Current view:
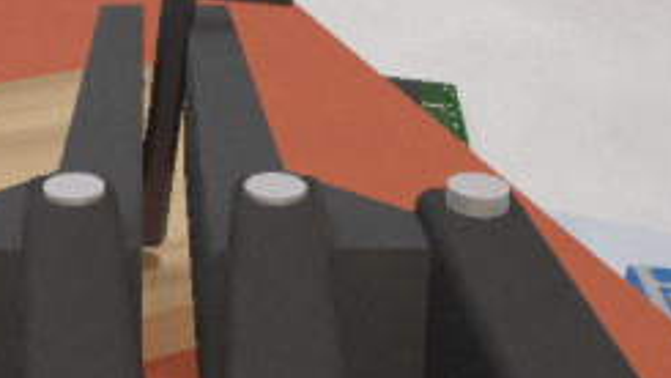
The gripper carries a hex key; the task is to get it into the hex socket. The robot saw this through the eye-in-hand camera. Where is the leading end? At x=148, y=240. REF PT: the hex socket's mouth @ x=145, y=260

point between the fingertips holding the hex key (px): x=163, y=89
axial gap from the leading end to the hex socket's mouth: 4.6 mm
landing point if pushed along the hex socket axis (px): x=145, y=270
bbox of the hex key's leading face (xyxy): [133, 231, 164, 249]
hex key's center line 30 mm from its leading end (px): x=176, y=19

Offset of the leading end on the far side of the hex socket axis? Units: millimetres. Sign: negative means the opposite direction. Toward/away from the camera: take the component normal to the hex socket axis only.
-1.9
